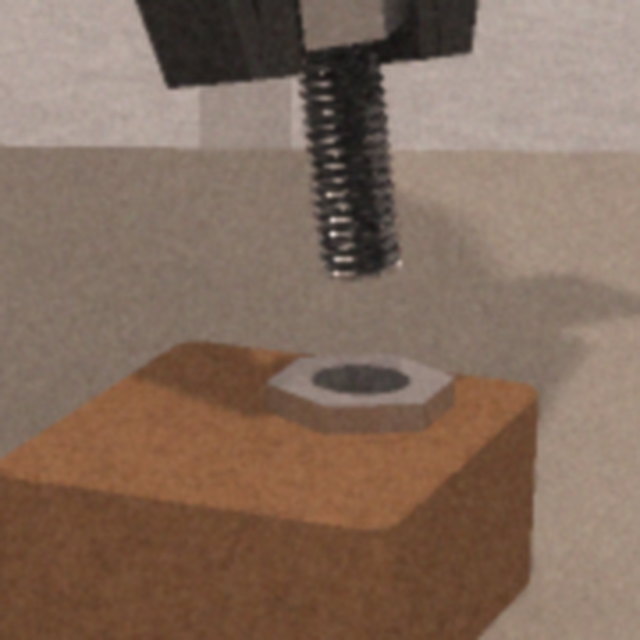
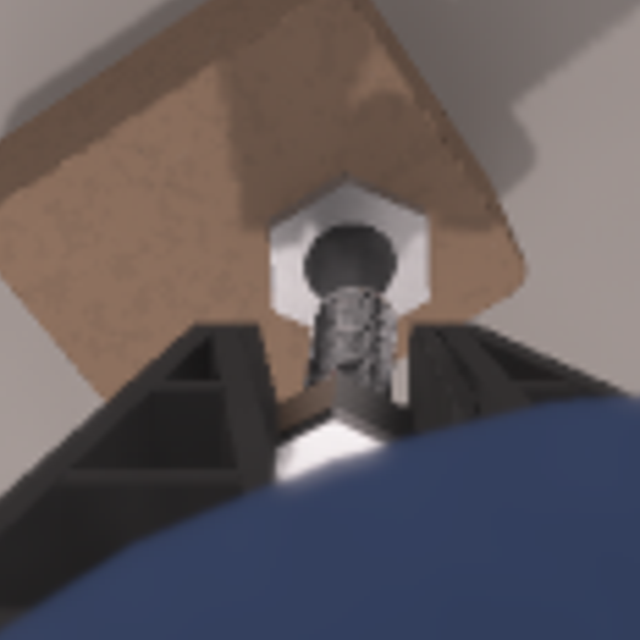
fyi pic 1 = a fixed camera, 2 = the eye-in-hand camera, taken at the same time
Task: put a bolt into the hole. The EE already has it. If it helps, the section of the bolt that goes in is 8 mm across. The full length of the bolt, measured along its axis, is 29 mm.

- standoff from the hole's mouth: 11.2 mm
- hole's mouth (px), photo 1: (360, 379)
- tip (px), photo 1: (361, 266)

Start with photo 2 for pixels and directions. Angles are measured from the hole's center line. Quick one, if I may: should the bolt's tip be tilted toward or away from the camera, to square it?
Toward
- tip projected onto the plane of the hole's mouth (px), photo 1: (358, 381)
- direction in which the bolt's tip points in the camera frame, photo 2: [0.16, -0.47, 0.87]
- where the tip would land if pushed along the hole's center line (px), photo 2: (344, 269)
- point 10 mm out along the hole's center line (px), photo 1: (363, 276)

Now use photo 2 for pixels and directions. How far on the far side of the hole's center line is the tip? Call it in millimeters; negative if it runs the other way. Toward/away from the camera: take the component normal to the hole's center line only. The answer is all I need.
0.3
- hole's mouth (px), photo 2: (350, 265)
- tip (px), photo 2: (356, 321)

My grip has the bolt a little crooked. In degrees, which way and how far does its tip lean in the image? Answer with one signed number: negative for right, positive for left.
-9°

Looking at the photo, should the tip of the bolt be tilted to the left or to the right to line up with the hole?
To the left.
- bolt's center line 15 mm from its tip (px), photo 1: (344, 111)
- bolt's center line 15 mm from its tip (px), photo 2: (346, 400)
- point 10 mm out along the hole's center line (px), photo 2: (360, 311)
